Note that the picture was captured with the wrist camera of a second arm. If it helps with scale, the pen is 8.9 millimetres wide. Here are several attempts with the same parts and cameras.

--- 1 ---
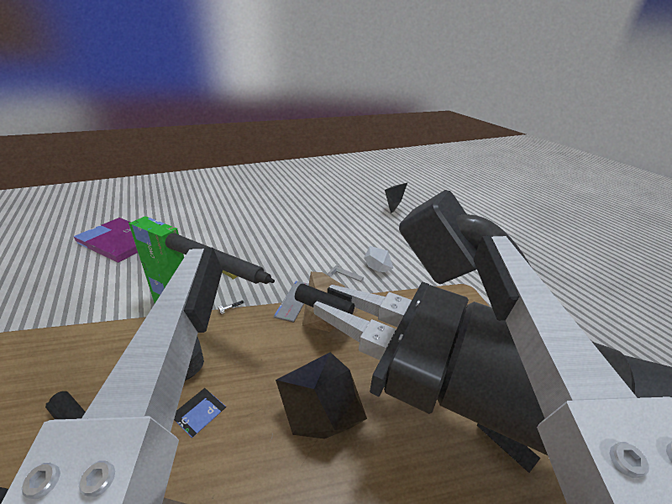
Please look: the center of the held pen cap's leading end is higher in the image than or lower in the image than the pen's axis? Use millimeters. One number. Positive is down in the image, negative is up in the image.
0.0

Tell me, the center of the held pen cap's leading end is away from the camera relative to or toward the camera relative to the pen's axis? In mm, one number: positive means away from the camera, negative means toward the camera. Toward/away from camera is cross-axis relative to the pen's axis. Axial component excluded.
0.0

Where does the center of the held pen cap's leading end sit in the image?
[299, 291]

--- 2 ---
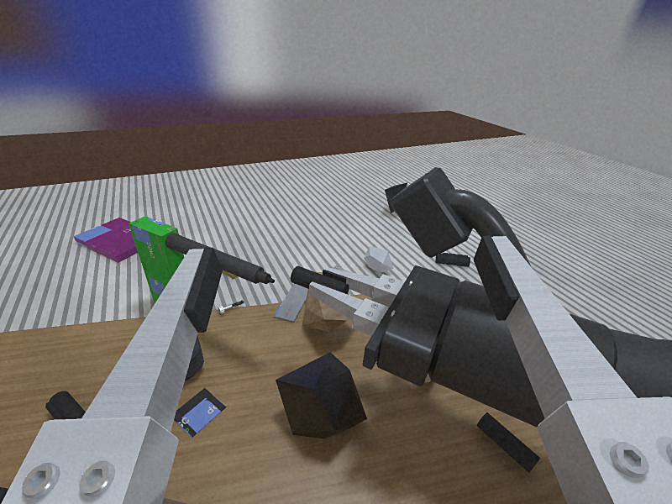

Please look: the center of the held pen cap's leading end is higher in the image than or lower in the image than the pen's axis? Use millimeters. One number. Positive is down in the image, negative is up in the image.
-10.7

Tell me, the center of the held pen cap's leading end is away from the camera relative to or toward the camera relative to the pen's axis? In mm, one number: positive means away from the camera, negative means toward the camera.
+0.7

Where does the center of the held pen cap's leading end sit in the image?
[295, 274]

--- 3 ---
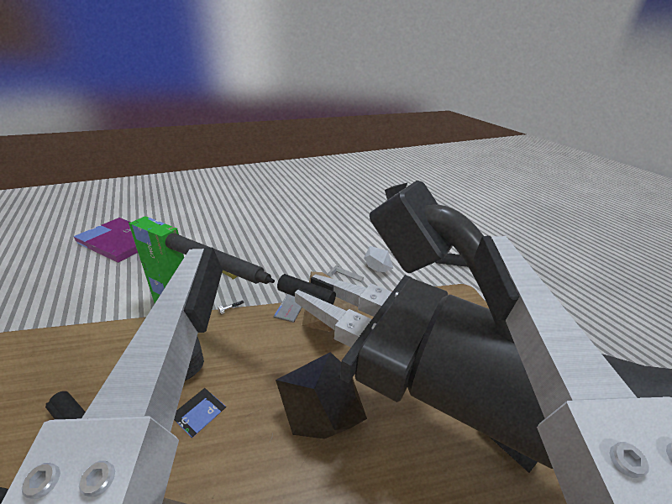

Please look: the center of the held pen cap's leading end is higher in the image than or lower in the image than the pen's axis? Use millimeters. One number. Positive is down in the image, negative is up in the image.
-1.8

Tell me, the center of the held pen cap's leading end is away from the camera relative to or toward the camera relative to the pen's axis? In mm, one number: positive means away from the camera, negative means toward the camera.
-1.7

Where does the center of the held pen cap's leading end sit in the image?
[282, 282]

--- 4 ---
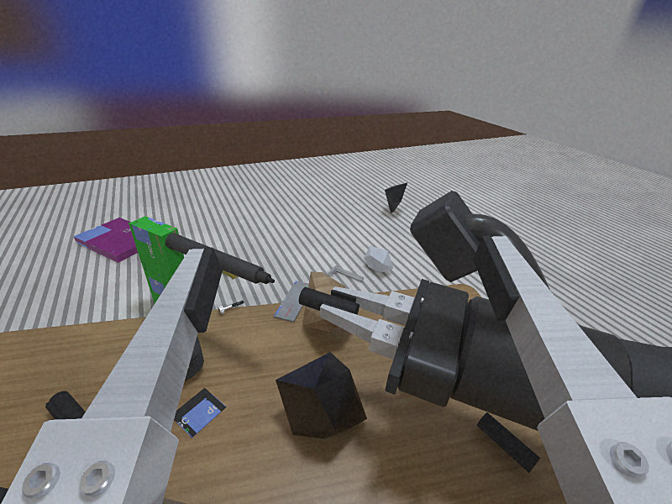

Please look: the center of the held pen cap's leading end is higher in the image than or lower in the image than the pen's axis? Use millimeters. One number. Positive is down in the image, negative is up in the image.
+1.5

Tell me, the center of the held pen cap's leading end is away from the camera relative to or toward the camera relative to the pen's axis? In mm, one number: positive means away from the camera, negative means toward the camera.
+1.4

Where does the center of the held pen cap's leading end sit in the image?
[302, 295]

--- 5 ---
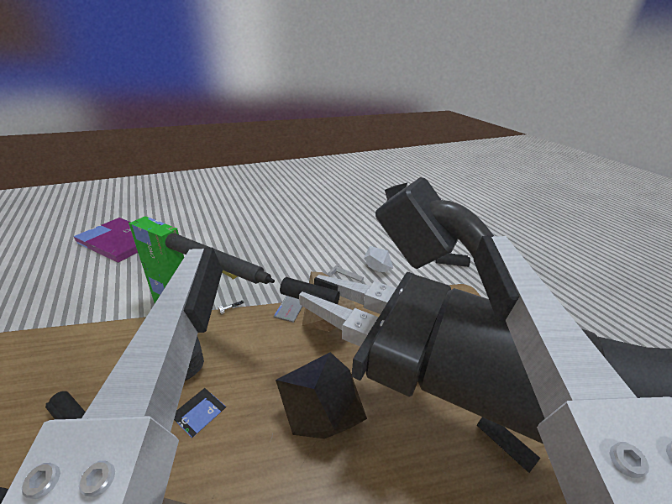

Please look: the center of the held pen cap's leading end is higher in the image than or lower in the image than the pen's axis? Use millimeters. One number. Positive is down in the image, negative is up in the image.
-0.1

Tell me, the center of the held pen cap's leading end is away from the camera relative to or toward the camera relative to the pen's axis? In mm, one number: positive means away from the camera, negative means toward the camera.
-2.3

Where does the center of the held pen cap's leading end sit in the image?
[283, 285]

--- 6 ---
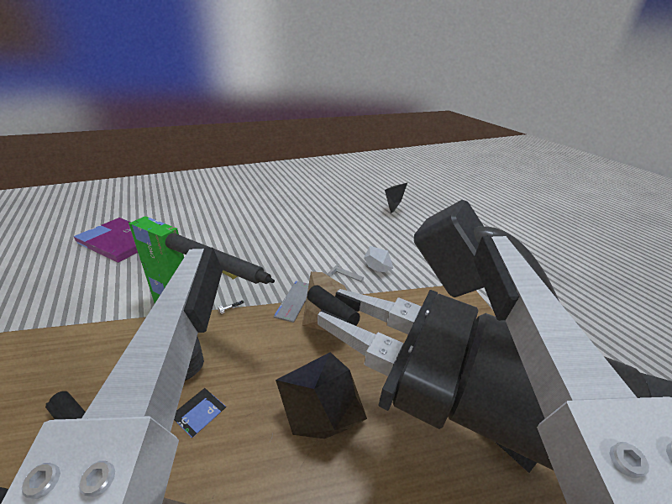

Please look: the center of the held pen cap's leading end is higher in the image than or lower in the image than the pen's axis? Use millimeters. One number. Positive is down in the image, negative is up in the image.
-3.1

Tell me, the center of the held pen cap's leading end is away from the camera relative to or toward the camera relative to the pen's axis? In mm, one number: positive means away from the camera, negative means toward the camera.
+5.1

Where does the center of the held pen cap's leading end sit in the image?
[313, 292]

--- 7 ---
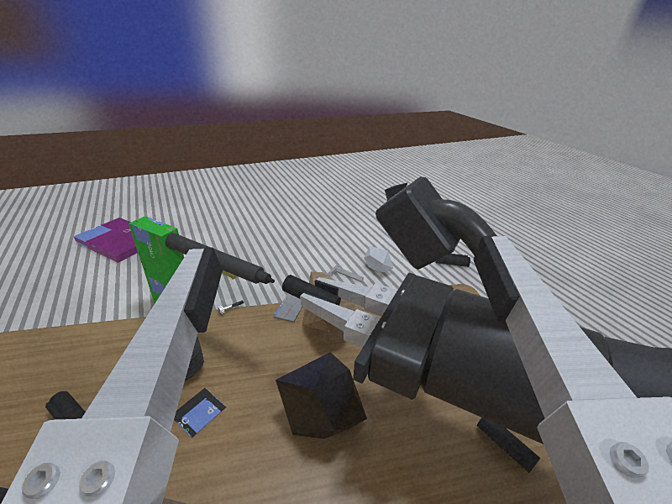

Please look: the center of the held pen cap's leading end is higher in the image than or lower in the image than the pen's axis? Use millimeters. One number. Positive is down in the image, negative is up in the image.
-2.8

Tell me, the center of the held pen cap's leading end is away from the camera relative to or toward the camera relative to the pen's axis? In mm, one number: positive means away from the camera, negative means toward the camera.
-2.3

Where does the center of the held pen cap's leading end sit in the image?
[287, 282]
